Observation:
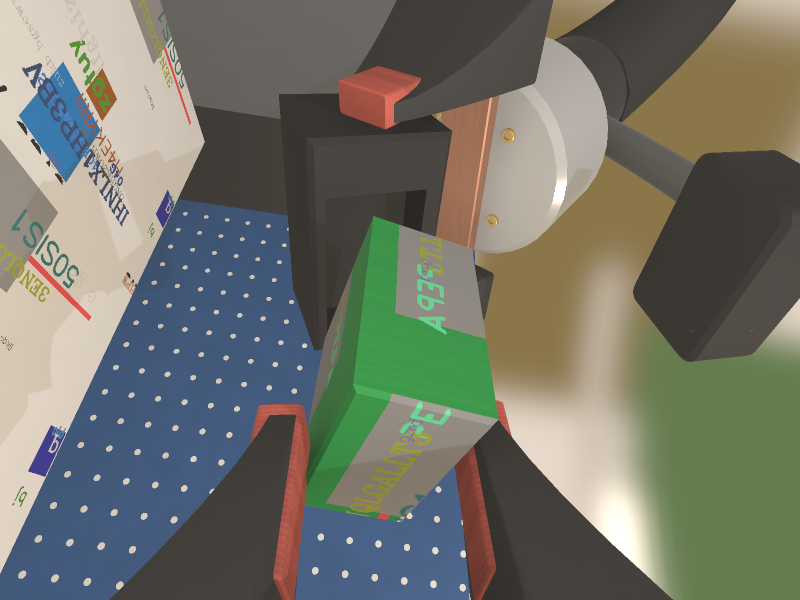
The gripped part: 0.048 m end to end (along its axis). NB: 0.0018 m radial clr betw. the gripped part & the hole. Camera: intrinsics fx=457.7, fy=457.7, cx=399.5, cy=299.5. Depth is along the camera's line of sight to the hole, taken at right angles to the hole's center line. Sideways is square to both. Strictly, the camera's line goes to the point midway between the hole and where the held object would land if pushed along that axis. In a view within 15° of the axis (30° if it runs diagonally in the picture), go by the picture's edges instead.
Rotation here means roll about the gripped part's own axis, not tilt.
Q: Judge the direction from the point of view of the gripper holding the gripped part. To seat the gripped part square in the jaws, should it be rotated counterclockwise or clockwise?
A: counterclockwise

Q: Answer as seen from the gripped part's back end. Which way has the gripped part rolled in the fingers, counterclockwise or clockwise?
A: clockwise
